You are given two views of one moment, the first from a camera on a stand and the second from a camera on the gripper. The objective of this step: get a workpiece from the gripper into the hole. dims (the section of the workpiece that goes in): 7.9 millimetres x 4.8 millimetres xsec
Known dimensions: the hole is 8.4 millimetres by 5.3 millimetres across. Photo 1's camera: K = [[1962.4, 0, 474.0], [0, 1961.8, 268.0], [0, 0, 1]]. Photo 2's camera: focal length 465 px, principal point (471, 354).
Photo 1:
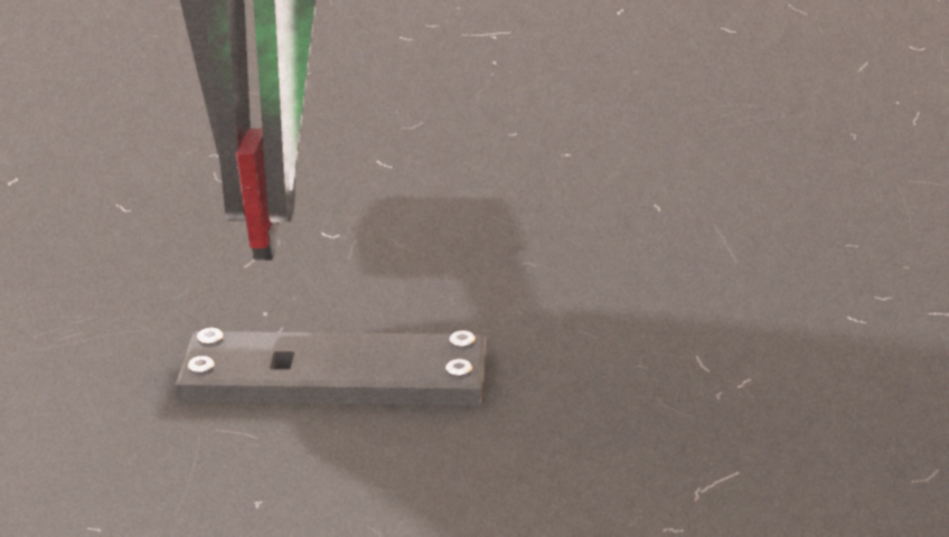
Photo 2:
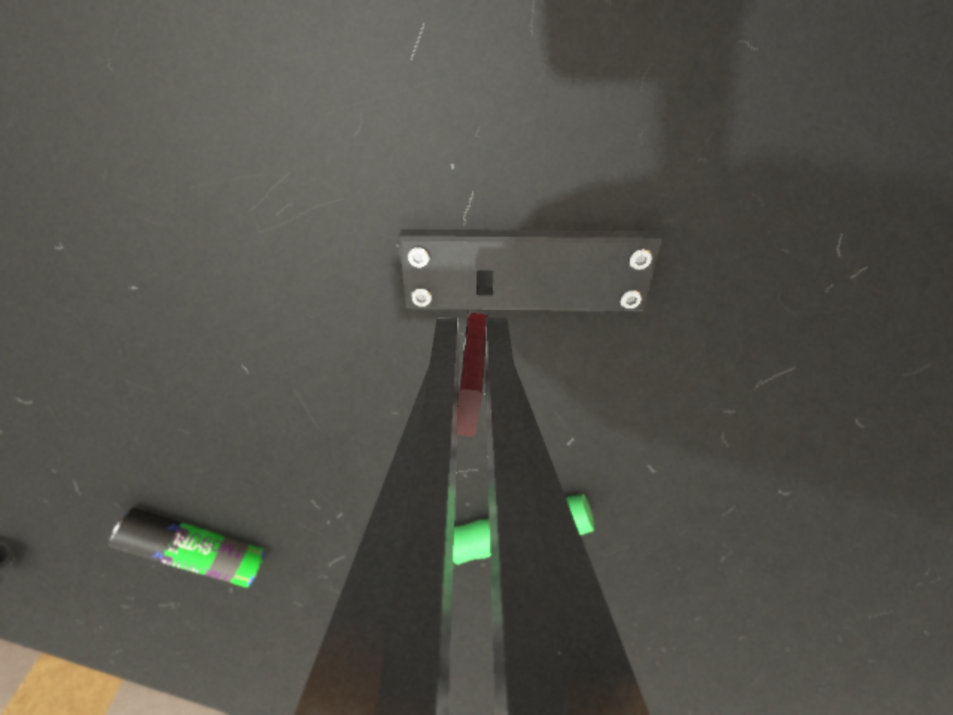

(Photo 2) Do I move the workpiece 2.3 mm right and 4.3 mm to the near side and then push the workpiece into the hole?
No. That move goes the wrong way. Swing the workpiece's rear end 2.5 deg right, pivoting on its tip. Turn it 6.4 deg counterclockwise, as seen from its rear end. Move the workpiece 2.3 mm right and 4.3 mm to the far side. Then guide it straight in.
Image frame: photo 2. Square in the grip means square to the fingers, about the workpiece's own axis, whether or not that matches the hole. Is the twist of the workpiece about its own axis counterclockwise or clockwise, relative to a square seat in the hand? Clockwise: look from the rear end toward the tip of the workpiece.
clockwise
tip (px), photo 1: (266, 252)
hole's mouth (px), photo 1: (282, 360)
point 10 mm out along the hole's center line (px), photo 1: (279, 326)
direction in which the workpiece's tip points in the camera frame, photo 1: [0.07, 0.85, 0.52]
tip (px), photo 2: (476, 323)
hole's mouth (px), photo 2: (485, 283)
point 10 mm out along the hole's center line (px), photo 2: (485, 300)
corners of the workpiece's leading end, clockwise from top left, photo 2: (468, 309), (488, 311), (484, 337), (465, 335)
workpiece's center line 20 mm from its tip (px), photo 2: (471, 377)
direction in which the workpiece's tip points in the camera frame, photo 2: [0.06, -0.63, 0.77]
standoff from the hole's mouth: 28.4 mm
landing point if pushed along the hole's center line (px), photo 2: (477, 270)
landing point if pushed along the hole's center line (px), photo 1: (275, 351)
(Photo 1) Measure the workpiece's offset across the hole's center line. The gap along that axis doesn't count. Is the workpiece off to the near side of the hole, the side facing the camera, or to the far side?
far
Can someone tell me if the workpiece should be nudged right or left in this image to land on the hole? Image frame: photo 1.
It should be nudged right.
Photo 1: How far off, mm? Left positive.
1.5 mm
